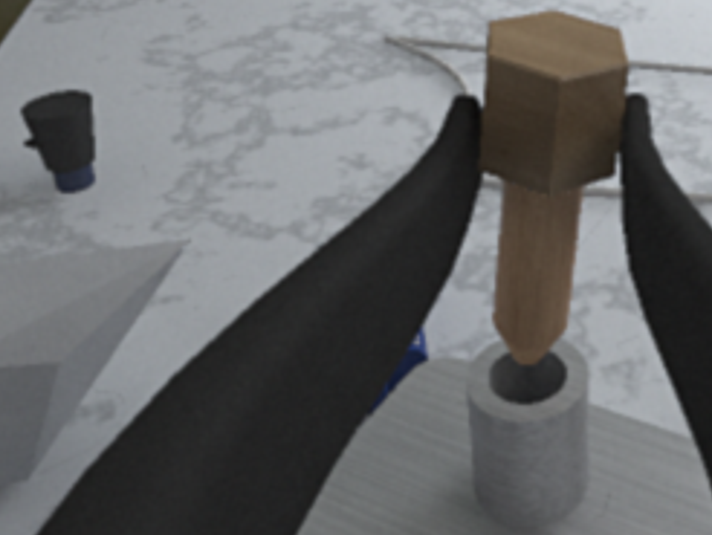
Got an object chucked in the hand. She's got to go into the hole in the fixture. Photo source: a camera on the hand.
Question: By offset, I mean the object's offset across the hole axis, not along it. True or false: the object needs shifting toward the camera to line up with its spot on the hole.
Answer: False

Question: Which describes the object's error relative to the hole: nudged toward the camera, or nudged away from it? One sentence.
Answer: It's nudged toward the camera.

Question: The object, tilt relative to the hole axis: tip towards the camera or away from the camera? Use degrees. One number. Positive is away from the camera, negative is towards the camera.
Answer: 2

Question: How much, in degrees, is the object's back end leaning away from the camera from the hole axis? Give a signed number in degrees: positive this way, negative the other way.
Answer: -2

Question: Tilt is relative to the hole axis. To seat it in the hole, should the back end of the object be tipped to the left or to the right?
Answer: left

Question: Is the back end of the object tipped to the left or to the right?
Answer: right

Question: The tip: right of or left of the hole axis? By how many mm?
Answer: 0 mm
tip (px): [527, 353]
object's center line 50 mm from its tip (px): [550, 115]
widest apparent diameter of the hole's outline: 80 px
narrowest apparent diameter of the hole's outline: 57 px
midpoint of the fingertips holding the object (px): [551, 135]
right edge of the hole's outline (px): [567, 371]
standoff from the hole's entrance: 6 mm
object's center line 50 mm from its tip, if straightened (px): [516, 108]
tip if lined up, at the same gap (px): [526, 348]
